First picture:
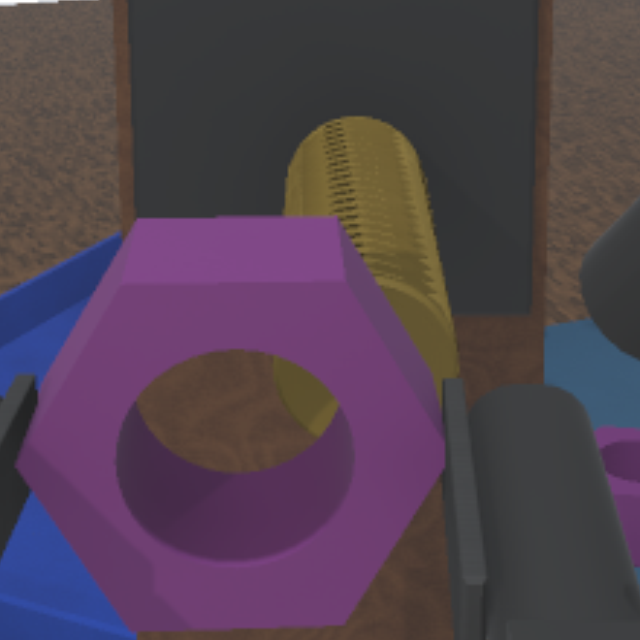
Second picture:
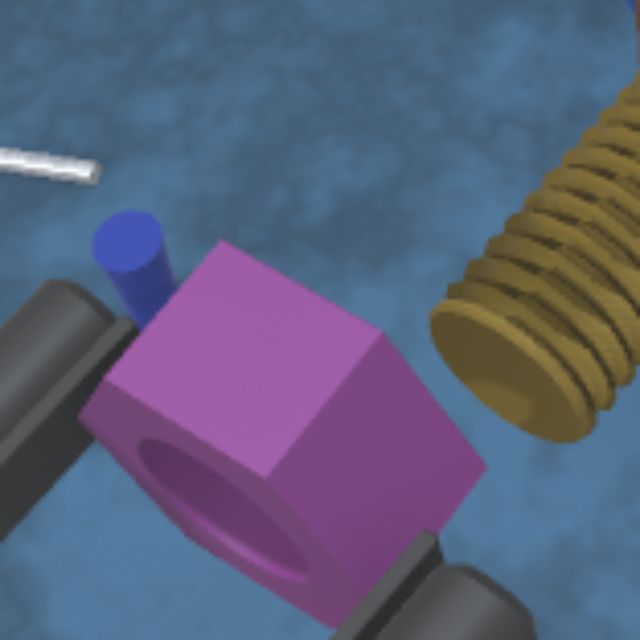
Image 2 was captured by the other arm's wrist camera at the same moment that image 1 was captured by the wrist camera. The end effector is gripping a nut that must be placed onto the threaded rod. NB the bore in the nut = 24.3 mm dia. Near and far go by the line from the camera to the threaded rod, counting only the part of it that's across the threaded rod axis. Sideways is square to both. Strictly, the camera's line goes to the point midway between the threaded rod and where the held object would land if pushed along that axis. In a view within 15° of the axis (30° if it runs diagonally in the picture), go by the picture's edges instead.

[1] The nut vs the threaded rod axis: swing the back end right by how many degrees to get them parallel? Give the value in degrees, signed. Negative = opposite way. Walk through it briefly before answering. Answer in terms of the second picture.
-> Leading end at (330, 374)
20 mm back along its center line: (224, 508)
If it were straight, that would be at (219, 504)
The difference has a component of 6.7 px right
At about 9.02 px/mm, that's 6.7 / 9.02 = 0.7 mm
Its back end leans asin(0.7 / 20) = 2° that way, so its leading end points left
Answer: -2

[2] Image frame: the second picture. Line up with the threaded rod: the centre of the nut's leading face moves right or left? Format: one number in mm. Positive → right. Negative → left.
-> 15.4

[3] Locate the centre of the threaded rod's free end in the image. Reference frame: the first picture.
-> (365, 367)

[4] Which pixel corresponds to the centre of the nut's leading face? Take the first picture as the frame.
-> (239, 375)

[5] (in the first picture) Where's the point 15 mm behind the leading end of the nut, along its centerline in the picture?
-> (236, 436)

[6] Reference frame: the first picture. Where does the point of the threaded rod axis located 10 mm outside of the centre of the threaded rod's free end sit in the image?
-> (367, 402)

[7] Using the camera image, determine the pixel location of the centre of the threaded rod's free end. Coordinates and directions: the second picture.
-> (503, 378)

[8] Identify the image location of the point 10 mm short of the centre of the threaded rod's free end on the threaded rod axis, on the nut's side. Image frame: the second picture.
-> (451, 442)

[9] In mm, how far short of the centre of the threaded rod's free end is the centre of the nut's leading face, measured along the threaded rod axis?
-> 12.6 mm

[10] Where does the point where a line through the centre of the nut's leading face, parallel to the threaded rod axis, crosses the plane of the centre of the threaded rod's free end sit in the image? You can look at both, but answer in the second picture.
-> (398, 297)

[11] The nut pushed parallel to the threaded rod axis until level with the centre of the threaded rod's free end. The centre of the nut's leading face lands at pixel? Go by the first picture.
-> (244, 332)

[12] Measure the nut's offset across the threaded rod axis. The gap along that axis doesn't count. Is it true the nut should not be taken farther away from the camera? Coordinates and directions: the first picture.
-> No

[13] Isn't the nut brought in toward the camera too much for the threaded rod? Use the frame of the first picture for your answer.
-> Yes
